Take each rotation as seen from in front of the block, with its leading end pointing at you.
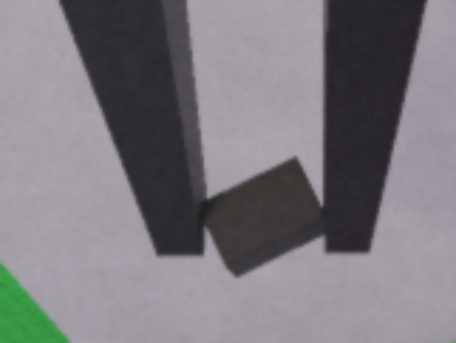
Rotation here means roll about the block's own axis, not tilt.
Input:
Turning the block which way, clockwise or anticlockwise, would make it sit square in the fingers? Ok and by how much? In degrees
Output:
Anticlockwise, 25°
